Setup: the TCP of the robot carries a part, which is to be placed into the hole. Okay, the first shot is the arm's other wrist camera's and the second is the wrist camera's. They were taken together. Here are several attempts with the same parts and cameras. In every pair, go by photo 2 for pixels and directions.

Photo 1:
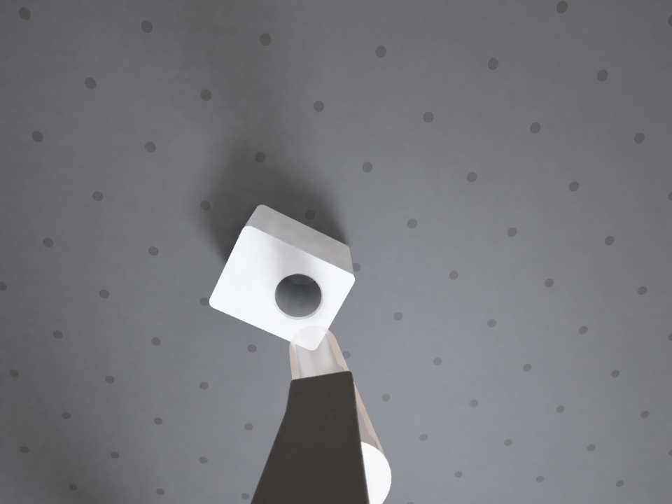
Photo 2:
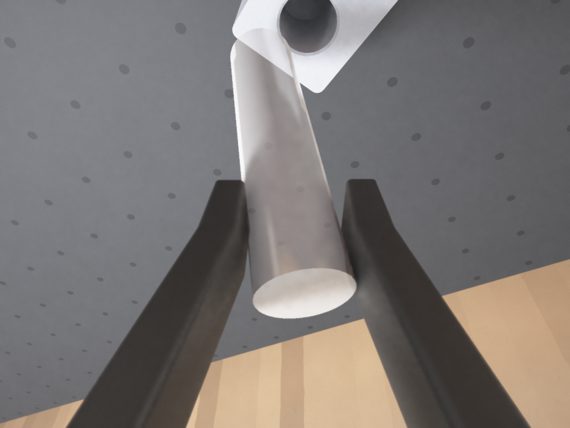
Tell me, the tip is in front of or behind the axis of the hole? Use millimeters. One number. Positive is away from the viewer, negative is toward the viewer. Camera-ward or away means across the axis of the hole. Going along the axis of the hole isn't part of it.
7

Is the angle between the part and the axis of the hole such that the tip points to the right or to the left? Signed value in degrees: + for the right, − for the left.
-9

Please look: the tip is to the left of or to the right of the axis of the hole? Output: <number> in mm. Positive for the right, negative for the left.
-22

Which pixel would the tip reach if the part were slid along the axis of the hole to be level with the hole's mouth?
(263, 37)

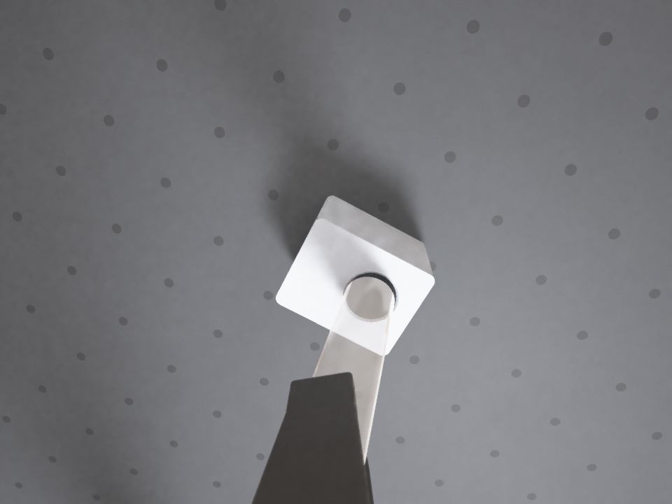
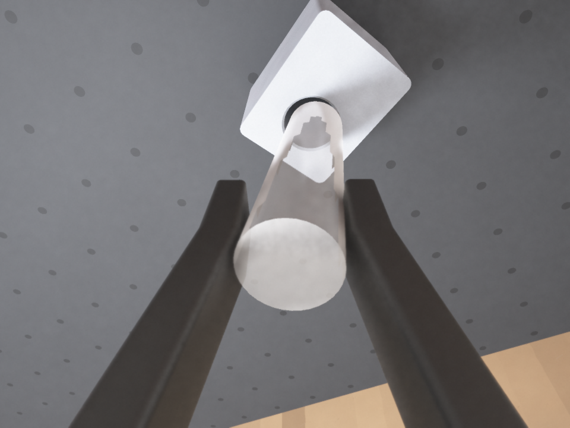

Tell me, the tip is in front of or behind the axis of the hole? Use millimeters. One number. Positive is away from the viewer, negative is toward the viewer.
0

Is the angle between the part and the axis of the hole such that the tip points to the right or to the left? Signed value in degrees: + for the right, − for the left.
5

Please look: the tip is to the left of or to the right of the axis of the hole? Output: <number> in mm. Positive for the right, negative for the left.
2

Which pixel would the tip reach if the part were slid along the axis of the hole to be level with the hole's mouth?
(314, 124)

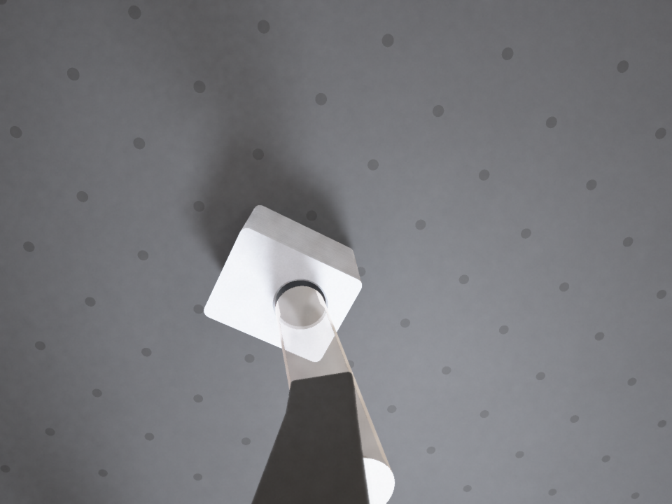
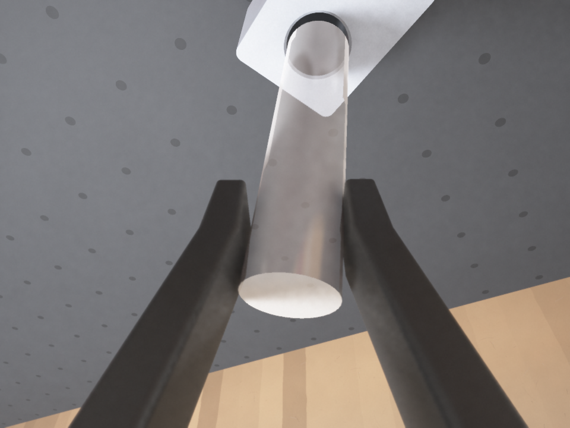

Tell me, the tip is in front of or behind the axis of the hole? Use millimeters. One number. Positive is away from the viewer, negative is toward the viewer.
0

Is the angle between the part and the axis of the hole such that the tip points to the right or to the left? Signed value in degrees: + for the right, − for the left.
7

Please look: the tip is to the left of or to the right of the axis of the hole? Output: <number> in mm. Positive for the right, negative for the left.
0

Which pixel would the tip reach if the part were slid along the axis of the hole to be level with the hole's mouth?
(317, 46)

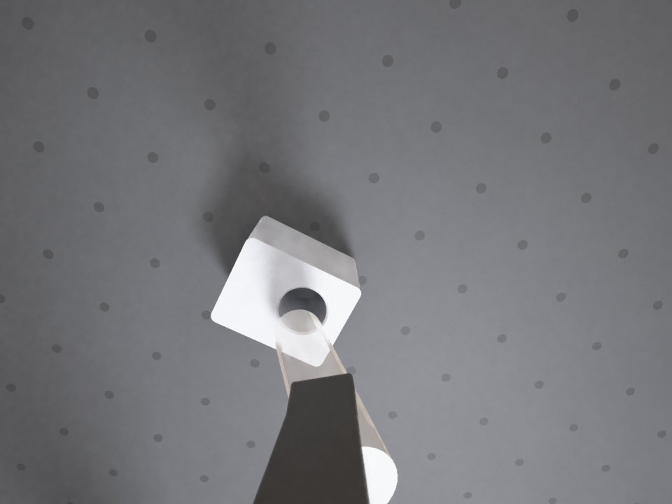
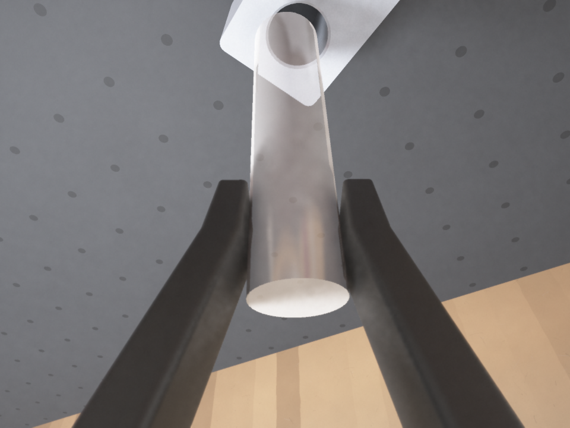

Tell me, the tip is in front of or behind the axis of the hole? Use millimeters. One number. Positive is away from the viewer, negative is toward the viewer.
-3

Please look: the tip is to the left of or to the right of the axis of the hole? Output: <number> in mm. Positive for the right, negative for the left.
-6

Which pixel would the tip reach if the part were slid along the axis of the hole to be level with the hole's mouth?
(285, 30)

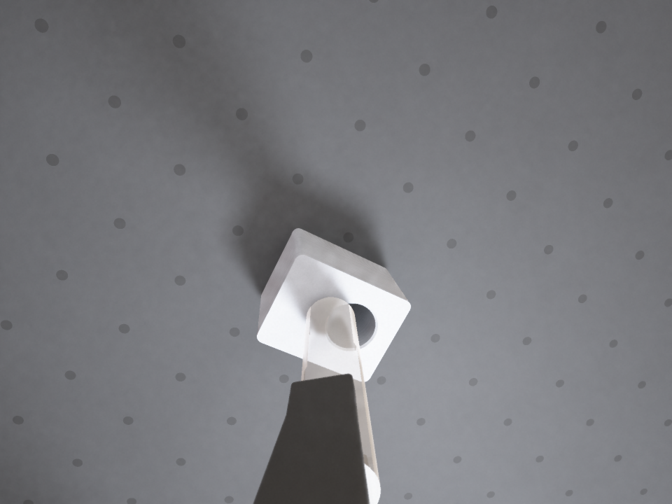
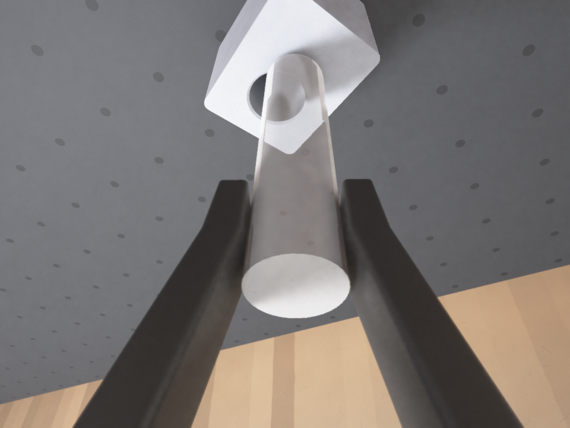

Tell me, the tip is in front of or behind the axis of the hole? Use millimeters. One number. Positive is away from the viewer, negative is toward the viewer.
-11

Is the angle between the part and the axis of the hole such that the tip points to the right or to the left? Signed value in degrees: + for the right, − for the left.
0

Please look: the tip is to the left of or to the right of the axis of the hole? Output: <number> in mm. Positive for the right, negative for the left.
8

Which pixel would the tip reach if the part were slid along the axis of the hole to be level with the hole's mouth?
(294, 79)

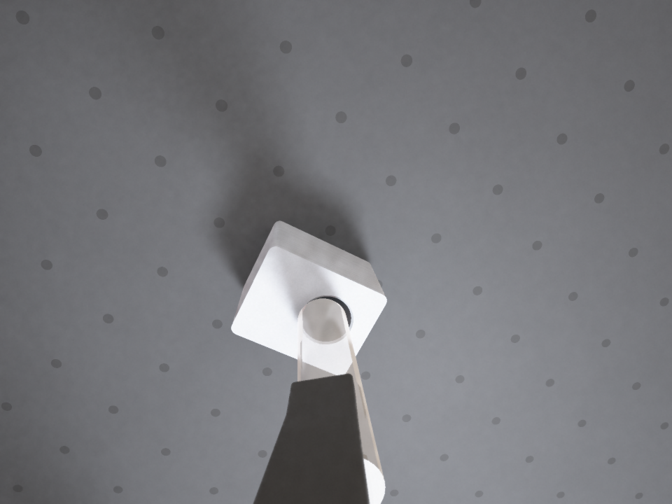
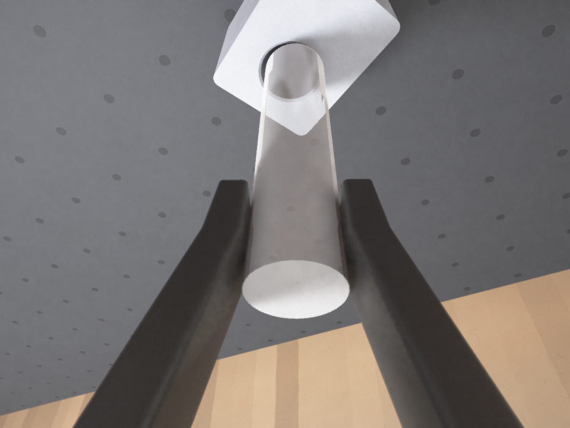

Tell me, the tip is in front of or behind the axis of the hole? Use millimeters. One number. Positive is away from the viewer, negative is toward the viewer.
-2

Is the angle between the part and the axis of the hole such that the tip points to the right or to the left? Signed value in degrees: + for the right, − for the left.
0

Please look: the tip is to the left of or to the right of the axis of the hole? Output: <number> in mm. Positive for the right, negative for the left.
2

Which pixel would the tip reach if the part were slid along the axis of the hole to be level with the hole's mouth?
(294, 68)
